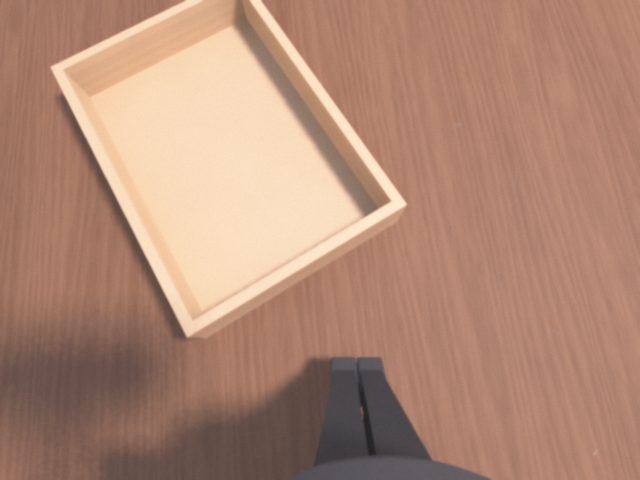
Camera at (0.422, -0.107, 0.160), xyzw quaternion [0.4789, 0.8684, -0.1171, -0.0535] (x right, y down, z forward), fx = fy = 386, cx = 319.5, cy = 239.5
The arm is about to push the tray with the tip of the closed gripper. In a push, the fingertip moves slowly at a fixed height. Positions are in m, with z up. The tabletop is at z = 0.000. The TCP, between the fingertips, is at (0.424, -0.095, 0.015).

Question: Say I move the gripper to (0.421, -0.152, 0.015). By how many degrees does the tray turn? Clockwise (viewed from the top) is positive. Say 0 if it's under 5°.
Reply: 10
